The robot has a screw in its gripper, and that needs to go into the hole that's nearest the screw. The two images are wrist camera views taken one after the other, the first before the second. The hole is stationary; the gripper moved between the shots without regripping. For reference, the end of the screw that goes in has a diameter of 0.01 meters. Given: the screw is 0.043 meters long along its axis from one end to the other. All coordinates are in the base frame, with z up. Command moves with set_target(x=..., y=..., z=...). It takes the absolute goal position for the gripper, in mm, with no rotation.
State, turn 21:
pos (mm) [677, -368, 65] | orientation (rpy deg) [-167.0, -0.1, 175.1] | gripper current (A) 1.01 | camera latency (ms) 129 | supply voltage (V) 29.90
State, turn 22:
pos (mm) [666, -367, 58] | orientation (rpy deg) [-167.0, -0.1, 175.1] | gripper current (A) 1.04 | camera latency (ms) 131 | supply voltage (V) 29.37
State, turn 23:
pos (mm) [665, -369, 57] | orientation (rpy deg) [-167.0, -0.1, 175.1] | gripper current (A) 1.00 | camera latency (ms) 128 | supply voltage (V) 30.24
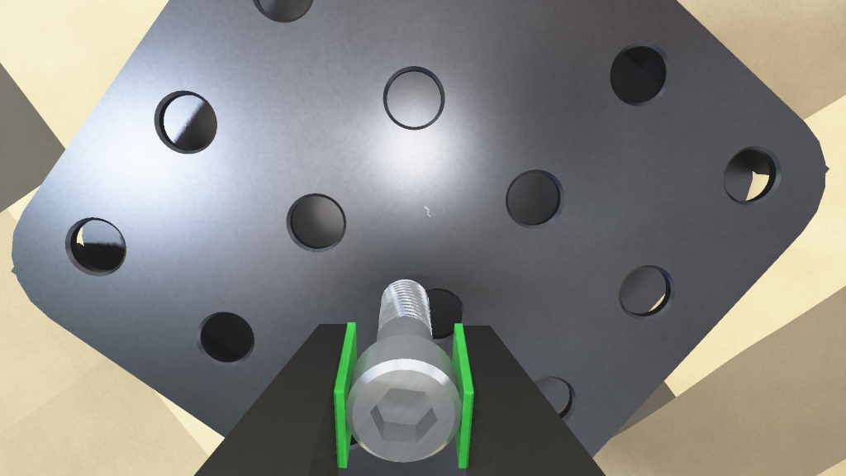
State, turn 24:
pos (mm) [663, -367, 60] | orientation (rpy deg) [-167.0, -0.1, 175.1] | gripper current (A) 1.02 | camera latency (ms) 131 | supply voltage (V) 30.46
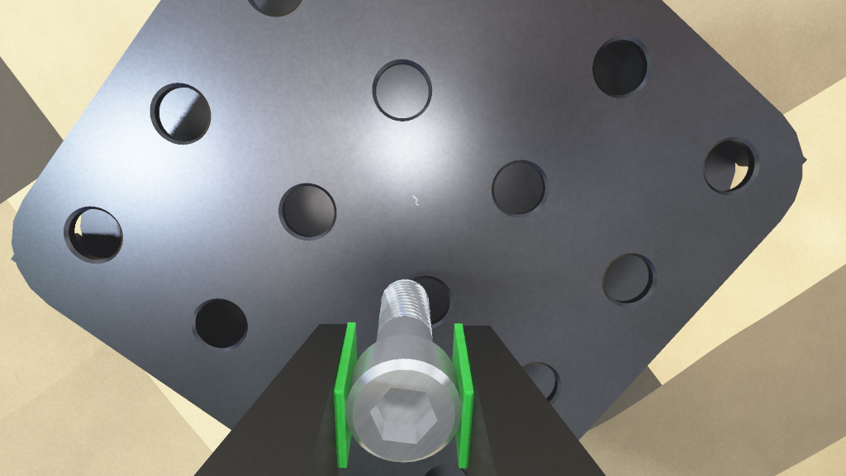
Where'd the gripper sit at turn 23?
[665, -369, 57]
